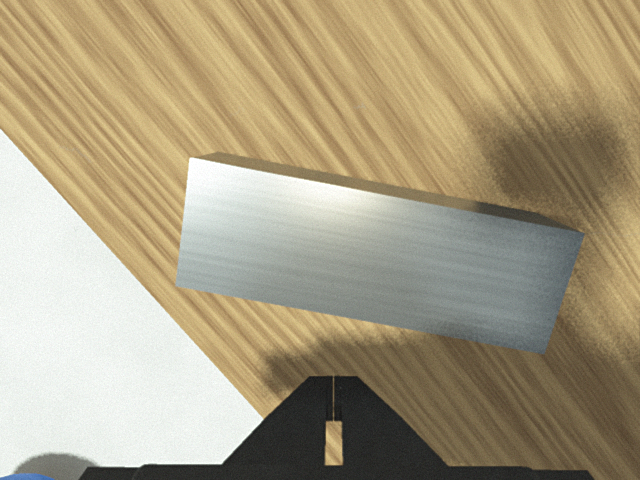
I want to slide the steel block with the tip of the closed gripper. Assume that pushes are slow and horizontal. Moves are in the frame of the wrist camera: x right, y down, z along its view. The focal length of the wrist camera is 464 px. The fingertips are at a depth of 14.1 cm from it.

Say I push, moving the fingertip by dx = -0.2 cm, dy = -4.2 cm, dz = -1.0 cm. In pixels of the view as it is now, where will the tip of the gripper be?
(325, 244)

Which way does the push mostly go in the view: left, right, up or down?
up

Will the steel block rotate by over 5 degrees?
Yes

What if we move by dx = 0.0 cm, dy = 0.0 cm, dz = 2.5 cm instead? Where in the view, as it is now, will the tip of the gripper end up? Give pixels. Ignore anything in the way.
(331, 361)

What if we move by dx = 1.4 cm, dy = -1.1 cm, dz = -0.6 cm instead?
(381, 352)

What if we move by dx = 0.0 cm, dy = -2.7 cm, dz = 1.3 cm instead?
(332, 289)
